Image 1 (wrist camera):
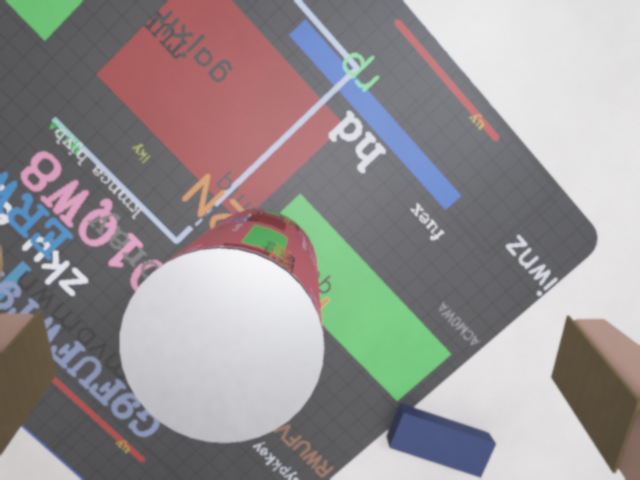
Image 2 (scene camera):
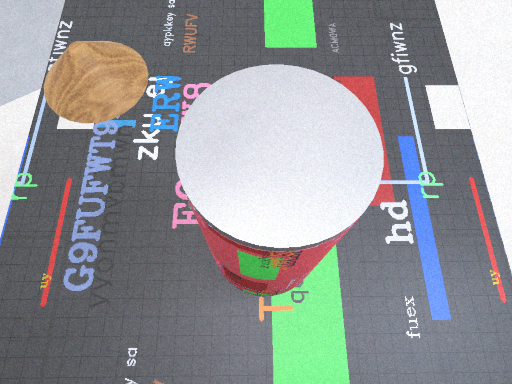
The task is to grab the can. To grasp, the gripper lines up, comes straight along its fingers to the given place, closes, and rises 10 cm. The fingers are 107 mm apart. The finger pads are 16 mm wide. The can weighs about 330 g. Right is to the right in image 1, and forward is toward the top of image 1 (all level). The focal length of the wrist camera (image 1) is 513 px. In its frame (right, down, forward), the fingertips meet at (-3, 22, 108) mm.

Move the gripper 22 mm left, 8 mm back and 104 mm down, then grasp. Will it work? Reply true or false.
true
